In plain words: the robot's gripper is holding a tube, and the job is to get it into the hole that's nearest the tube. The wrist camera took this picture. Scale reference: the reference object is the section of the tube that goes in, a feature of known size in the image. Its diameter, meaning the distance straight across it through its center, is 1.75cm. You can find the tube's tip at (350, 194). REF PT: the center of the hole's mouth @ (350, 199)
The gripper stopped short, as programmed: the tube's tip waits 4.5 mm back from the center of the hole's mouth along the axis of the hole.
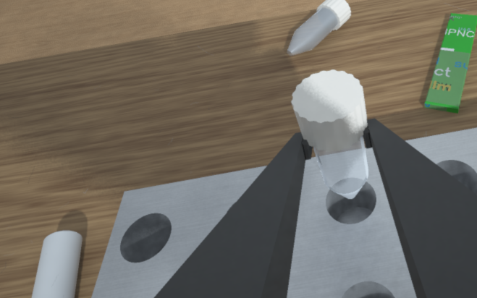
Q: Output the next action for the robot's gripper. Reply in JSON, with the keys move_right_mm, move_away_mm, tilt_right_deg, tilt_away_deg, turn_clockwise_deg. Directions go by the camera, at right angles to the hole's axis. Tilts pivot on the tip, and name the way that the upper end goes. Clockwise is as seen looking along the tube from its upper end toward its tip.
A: {"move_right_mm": -0.4, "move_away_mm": 0.0, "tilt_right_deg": 0, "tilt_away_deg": 0, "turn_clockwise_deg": 0}
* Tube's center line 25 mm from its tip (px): (342, 159)
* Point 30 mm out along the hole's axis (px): (340, 158)
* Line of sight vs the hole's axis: 30°
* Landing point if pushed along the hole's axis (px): (351, 199)
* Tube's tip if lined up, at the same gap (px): (349, 194)
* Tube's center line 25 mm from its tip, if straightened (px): (342, 158)
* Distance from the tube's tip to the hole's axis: 0.4 mm
